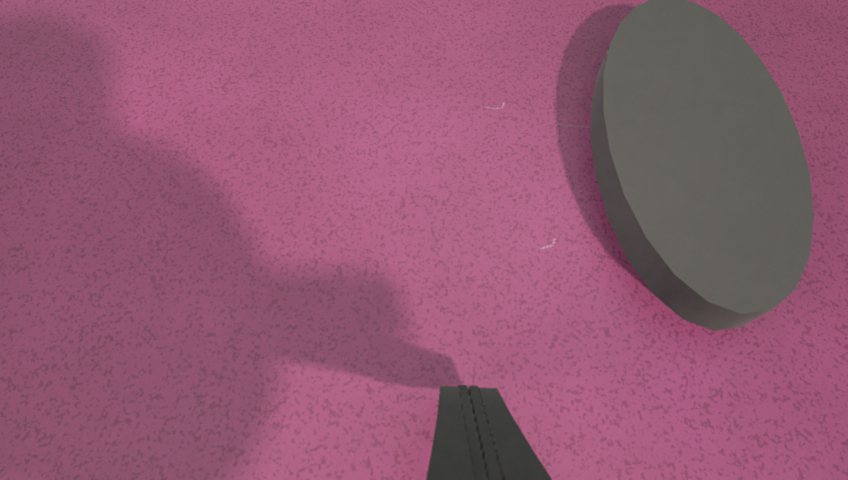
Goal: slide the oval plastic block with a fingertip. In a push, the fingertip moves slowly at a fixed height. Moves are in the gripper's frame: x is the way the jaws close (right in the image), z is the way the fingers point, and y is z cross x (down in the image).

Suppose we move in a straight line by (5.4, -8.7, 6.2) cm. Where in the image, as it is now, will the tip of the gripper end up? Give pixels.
(619, 86)

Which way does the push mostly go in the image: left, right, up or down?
up

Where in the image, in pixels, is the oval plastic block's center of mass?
(689, 134)

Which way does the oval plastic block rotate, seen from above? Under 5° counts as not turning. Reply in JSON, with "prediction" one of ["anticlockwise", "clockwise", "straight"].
{"prediction": "clockwise"}
